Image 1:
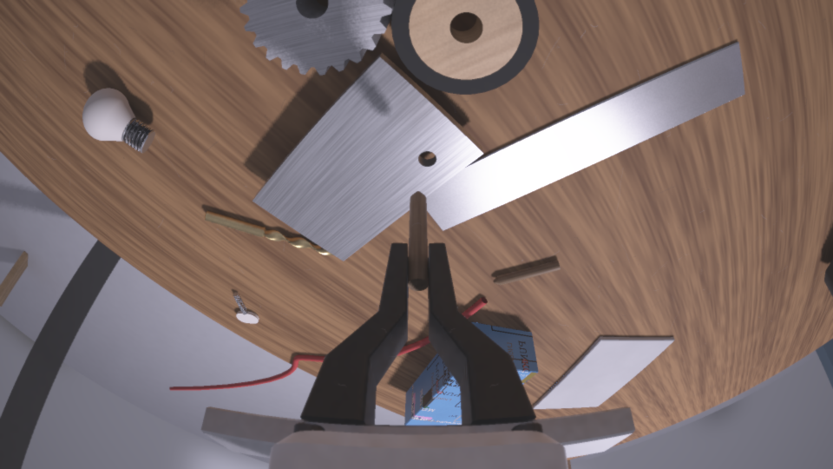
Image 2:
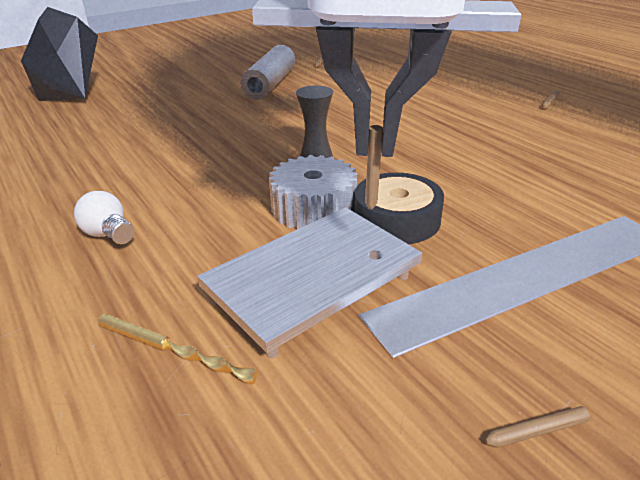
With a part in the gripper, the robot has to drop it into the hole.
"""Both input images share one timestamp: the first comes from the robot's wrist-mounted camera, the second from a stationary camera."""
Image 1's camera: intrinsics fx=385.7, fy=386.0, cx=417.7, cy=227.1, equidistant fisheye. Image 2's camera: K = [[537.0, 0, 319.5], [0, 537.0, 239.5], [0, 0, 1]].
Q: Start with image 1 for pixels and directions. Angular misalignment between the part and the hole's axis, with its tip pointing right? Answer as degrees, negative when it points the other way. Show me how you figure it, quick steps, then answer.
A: Tip at (418, 192)
30 mm back along its center line: (418, 264)
If it were straight, that would be at (415, 261)
The difference has a component of 2.6 px right
At about 3.77 px/mm, that's 2.6 / 3.77 = 0.7 mm
Its back end leans asin(0.7 / 30) = 1° that way, so its tip points left
Final answer: -1
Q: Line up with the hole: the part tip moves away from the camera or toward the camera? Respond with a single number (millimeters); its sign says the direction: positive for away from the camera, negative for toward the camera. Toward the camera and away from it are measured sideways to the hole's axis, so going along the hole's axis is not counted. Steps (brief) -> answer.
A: Image 1: tip at (418, 192), hole at (427, 159)
Image 2: tip at (370, 208), hole at (375, 254)
Let g be the gap along the axis, d the offset away from image 1's camera, and s the offset to the right in image 1
s ≈ -2.9 mm
In image 1 it looks 10.9 mm out along the axis: 0.53 g + 0.85 d + 0.02 s = 10.9
In image 2 it looks 19.6 mm out along the axis: 0.8 g - 0.59 d = 19.6
Solving: g = 23.3 mm, d = -1.6 mm
Final answer: 1.6
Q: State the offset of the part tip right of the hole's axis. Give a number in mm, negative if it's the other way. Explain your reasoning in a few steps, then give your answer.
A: Tip at (418, 192), hole at (427, 159)
Gap along the axis ≈ 23.2 mm
Pushed straight in, it lands at (419, 155)
Its miss has a component of 7.9 px left
Scale that way ≈ 2.69 px/mm
Offset = 7.9 / 2.69 = 2.9 mm
Final answer: -2.9
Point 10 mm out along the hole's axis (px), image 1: (427, 174)
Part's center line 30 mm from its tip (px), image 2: (375, 144)
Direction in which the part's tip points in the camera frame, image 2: [0.00, 0.80, 0.60]
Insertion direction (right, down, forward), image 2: [0.02, 0.82, 0.57]
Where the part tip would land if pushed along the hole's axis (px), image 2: (369, 252)
